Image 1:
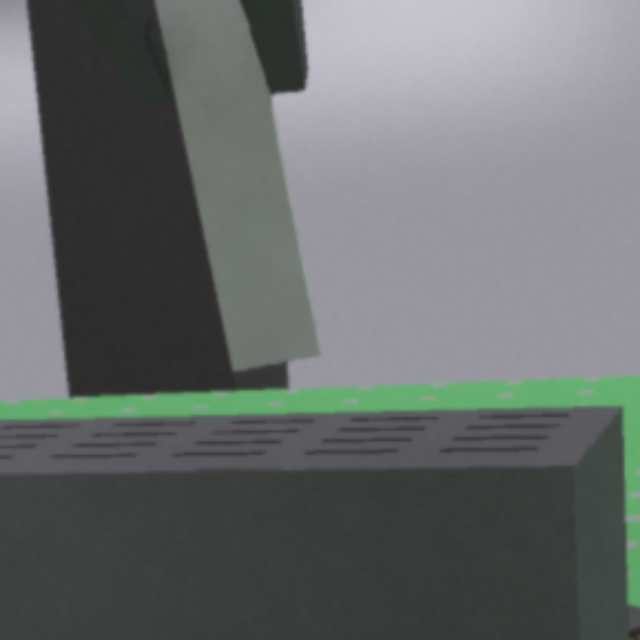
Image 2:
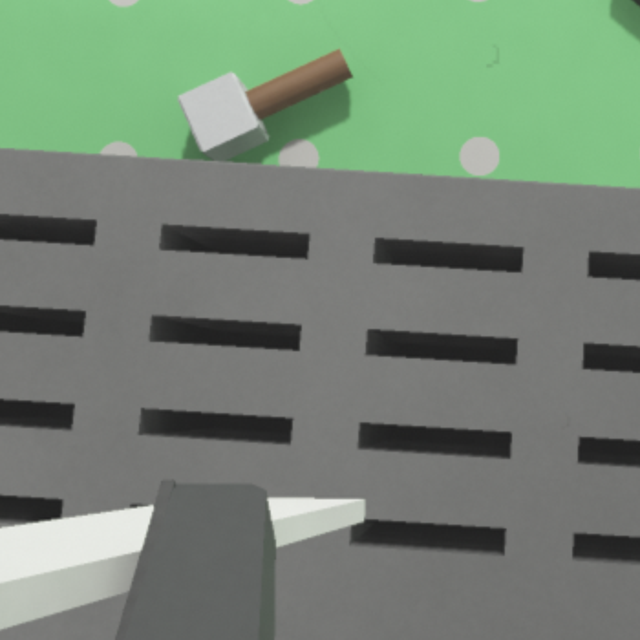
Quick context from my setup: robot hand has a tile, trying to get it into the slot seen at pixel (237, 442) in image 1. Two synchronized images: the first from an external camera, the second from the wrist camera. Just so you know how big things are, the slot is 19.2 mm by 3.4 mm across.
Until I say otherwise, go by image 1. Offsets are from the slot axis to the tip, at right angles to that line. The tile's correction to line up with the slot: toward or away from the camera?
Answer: Away
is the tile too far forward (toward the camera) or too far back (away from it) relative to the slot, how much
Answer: too far forward, 11 mm
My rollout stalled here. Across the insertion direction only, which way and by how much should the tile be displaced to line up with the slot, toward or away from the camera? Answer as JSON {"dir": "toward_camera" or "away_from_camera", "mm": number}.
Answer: {"dir": "away_from_camera", "mm": 11}
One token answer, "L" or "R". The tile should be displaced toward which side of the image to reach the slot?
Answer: L
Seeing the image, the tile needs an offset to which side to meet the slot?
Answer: The left
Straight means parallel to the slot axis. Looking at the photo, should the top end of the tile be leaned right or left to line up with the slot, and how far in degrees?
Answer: Right, 7°
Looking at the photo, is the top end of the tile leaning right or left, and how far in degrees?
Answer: Left, 7°
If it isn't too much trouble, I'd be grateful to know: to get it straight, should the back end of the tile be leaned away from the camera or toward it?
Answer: Toward
